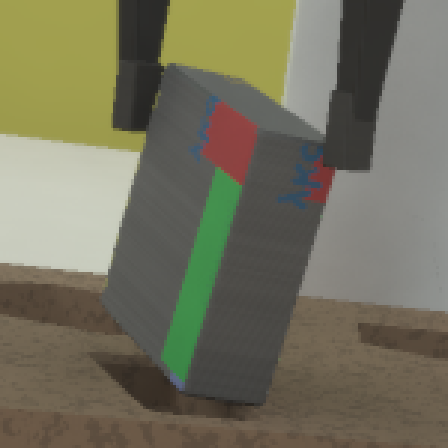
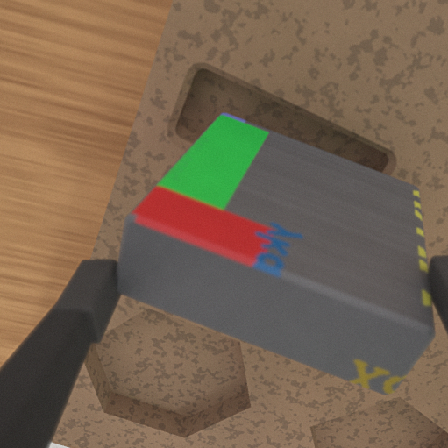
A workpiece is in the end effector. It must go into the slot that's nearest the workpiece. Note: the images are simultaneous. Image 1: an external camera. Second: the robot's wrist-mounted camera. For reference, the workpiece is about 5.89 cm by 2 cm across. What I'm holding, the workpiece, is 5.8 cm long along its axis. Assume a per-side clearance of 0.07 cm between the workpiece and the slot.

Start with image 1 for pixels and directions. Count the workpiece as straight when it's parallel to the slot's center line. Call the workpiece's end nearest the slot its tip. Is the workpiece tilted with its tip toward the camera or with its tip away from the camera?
It's tilted 6° with its tip away from the camera.
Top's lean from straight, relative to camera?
6° toward the camera.
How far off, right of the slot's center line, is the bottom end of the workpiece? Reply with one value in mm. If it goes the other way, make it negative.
1
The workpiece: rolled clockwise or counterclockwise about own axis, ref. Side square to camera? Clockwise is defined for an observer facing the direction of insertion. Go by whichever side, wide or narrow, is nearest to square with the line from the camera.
counterclockwise
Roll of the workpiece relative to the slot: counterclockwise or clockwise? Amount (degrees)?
counterclockwise, 7°
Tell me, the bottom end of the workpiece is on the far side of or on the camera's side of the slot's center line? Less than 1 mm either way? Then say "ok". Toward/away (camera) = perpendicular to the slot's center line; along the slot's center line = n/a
far side
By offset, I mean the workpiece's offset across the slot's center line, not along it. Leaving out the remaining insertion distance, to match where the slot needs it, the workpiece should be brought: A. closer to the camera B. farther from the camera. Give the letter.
A
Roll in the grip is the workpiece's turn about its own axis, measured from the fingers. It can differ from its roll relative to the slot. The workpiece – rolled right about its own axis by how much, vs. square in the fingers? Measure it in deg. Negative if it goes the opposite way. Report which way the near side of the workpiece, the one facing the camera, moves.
-18
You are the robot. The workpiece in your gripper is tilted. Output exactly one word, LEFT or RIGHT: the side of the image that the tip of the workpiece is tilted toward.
LEFT
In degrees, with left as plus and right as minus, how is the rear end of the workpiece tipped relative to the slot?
-8°
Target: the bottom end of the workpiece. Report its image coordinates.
[177, 354]
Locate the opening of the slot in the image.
[170, 384]
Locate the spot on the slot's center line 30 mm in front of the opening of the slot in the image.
[190, 247]
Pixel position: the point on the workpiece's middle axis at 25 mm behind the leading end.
[208, 247]
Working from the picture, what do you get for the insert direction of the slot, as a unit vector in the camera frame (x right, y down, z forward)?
[-0.15, 0.98, 0.13]
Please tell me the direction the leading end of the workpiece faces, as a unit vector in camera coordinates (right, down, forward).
[-0.28, 0.93, 0.23]
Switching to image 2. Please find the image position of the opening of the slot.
[282, 148]
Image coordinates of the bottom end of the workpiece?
[308, 178]
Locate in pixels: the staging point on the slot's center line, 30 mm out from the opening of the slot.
[280, 193]
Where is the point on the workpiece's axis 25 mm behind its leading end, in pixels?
[294, 223]
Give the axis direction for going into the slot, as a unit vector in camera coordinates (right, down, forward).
[0.03, -0.51, 0.86]
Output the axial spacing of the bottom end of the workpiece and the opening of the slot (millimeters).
5 mm
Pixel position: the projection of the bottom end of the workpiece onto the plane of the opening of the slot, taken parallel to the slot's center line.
[308, 171]
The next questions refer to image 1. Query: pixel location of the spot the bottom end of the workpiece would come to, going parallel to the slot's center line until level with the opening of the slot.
[174, 377]
